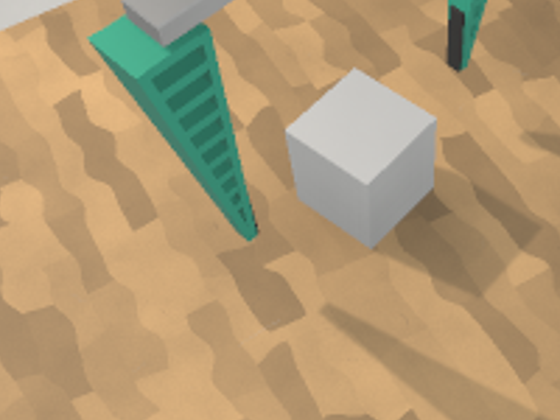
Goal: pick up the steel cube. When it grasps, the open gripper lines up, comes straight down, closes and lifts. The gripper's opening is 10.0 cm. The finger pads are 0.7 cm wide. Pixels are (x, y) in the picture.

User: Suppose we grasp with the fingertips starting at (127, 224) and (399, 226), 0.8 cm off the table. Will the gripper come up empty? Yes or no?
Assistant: Yes
